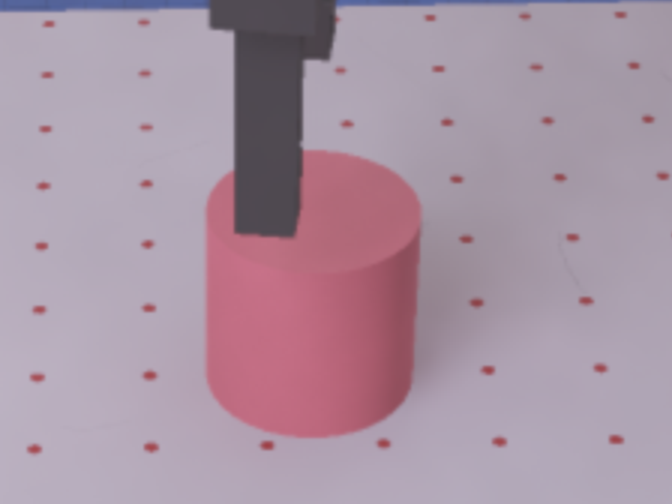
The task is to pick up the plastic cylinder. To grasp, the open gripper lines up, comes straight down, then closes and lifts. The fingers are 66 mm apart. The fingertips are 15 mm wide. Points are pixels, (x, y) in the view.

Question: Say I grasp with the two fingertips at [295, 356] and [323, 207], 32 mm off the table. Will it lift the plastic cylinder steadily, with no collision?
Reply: Yes.
